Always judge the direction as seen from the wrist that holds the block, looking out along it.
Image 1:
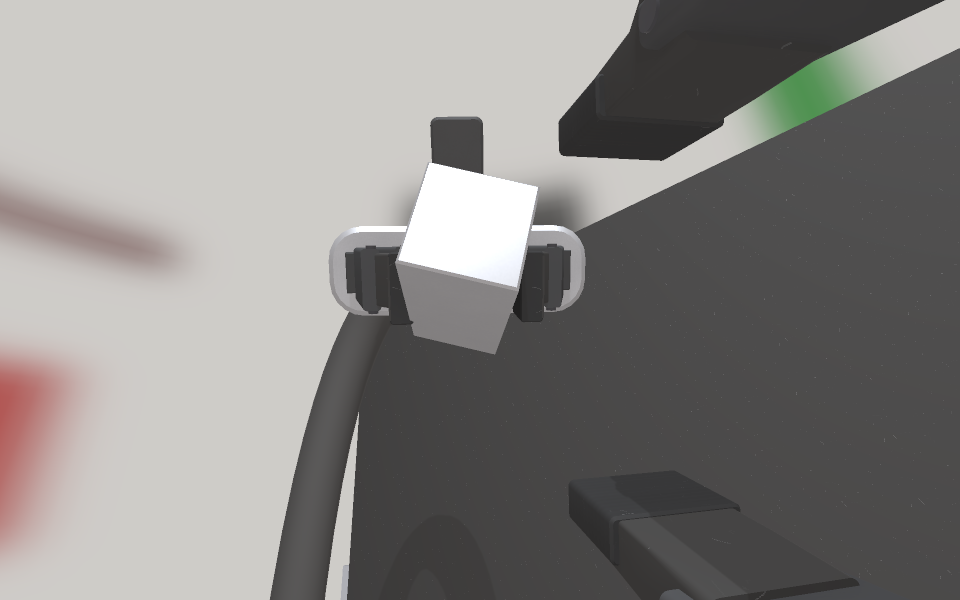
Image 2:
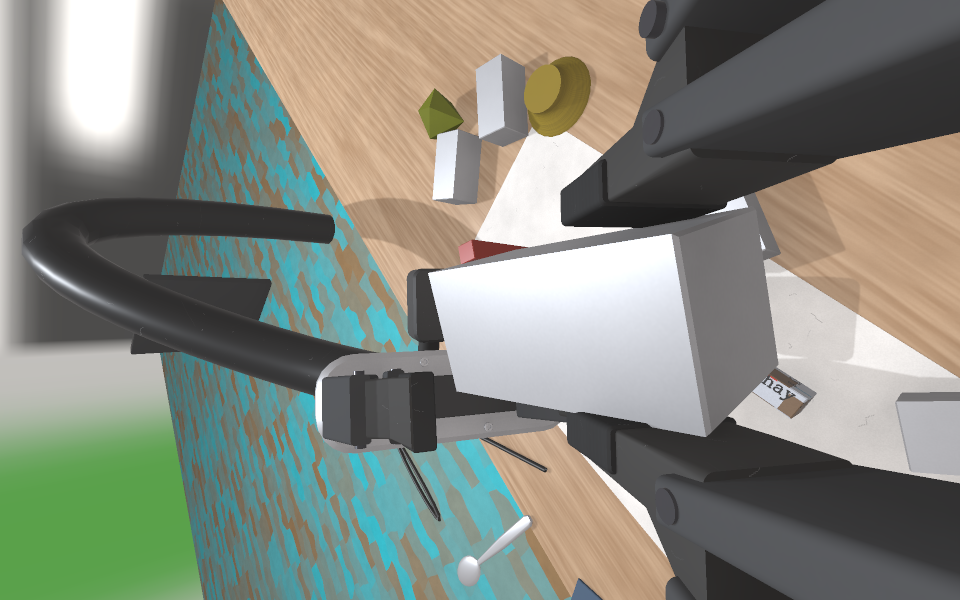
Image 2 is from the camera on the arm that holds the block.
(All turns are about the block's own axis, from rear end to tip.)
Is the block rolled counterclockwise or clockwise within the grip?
counterclockwise

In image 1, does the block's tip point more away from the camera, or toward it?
toward
